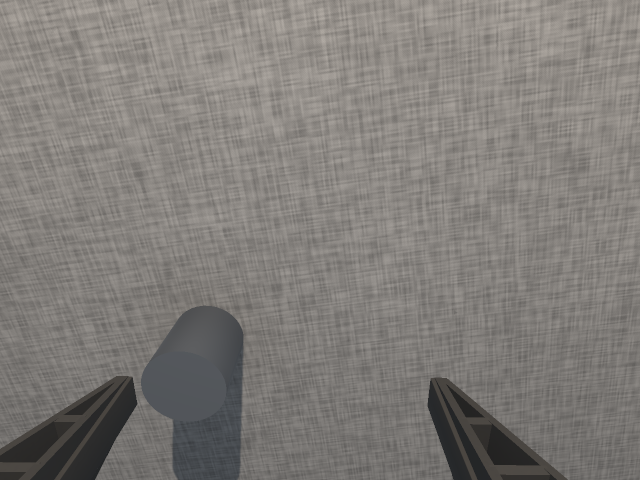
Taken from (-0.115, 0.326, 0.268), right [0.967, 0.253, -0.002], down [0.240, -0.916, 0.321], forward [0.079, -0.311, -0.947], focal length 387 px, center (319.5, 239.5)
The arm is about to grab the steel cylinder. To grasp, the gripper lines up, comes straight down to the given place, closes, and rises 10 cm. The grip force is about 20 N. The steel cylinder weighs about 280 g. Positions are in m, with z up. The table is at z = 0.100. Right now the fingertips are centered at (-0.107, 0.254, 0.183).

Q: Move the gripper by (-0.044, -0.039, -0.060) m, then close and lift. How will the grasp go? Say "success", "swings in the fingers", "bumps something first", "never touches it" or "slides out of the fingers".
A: success

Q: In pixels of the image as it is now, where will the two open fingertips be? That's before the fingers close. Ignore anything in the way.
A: (87, 345) and (267, 346)

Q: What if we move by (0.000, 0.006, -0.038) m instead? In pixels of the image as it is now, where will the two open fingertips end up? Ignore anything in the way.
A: (185, 303) and (406, 304)

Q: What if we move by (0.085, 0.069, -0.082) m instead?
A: (436, 175) and (619, 176)
